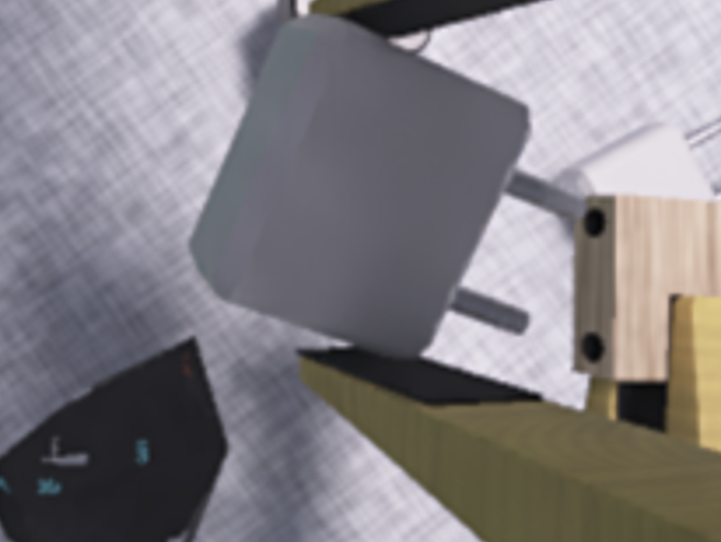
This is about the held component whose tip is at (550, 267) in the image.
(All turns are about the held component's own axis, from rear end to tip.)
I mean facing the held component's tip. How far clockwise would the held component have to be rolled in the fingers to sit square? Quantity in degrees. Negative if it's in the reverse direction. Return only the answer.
14
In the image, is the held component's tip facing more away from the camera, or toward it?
away
